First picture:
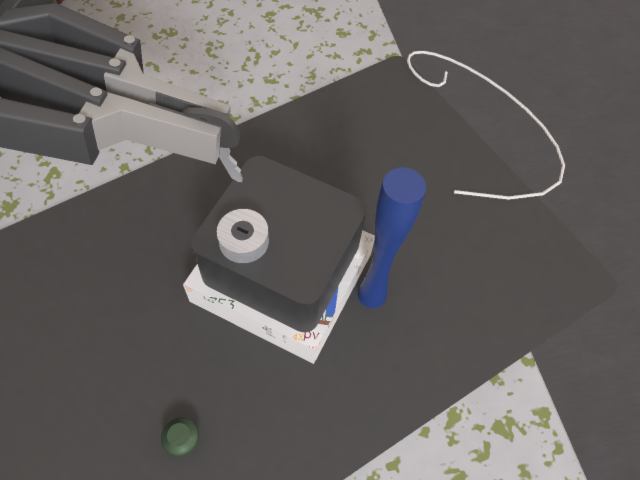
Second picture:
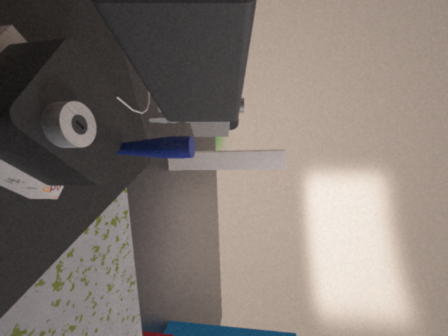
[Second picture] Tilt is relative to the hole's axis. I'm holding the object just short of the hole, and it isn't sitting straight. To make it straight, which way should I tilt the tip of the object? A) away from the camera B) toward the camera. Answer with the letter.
B
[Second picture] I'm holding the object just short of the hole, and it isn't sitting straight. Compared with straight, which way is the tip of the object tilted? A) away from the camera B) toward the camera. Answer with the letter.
A
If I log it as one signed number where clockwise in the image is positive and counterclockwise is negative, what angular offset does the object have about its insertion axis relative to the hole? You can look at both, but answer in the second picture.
-13°
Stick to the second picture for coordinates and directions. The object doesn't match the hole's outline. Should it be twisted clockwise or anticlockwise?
clockwise
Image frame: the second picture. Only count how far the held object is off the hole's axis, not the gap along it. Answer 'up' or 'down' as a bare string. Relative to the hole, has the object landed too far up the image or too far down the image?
up
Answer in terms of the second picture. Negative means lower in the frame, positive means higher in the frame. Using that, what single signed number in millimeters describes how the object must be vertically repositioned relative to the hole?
-1.0 mm
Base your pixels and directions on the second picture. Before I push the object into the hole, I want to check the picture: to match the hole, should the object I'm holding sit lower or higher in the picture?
lower
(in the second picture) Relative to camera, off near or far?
Far
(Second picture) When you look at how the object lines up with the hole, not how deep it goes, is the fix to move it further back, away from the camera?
No
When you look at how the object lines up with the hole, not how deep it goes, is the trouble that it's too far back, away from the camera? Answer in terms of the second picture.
Yes
